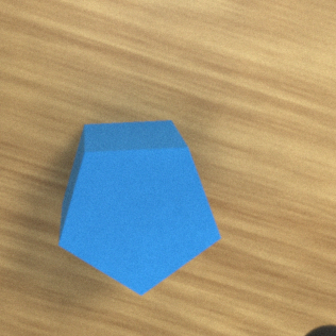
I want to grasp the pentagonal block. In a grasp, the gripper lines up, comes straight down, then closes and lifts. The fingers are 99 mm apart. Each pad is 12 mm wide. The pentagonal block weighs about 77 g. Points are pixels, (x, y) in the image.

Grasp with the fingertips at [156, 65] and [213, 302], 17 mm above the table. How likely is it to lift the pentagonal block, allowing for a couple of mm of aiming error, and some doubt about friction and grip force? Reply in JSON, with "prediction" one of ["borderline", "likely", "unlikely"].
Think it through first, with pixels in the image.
Way in: clear.
The fingers overlap it by 23 mm from their tips.
Width at the pads: 38 mm
Once gripped, the pads press on it about 20° from head-on.
Weight: about 77 g
Center of mass: [133, 196], 22 mm horizontally from the middle of where it's gripped
The pads can hold that.
Answer: {"prediction": "likely"}
